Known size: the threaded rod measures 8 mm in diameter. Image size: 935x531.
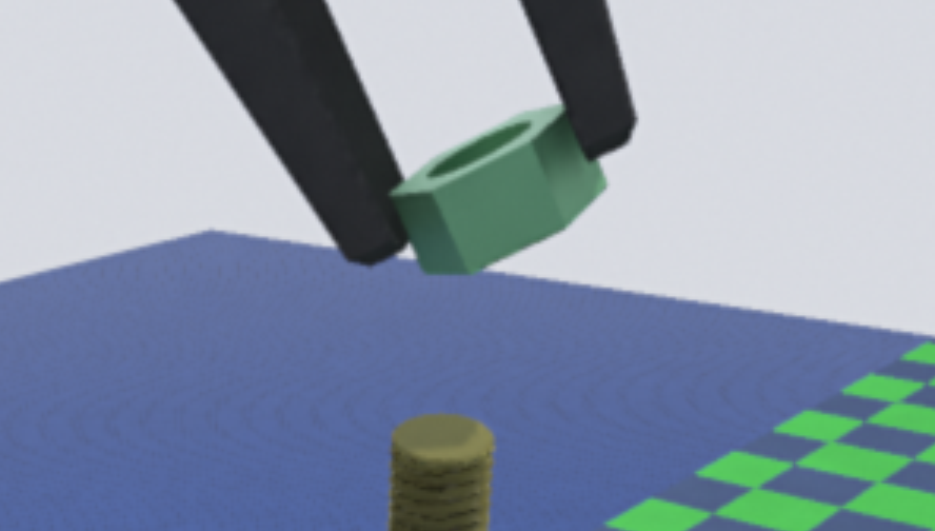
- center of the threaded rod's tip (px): (442, 435)
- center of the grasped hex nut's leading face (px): (515, 233)
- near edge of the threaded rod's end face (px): (440, 460)
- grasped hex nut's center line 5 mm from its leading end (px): (488, 172)
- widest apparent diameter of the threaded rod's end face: 102 px
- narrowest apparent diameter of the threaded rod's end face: 48 px
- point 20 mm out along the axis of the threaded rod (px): (456, 171)
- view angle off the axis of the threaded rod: 62°

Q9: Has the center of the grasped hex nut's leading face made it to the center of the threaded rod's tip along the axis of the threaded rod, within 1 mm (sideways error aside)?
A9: no
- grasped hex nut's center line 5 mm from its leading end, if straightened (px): (520, 166)
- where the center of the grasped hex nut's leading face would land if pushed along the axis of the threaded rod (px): (503, 379)

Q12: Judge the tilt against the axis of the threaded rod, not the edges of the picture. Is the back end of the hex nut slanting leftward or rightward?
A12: It slants leftward.

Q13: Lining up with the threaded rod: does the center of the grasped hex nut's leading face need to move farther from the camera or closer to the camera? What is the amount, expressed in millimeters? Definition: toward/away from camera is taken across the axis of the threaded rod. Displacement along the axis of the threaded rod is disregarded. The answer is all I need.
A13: closer, 10 mm

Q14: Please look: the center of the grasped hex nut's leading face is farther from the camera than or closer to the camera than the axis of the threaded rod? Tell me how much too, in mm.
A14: farther, 10 mm

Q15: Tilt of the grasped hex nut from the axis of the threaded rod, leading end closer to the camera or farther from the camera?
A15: closer

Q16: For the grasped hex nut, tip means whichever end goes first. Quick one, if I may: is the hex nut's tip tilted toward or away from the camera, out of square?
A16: Toward

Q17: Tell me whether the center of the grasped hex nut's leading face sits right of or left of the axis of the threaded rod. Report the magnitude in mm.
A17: right, 4 mm
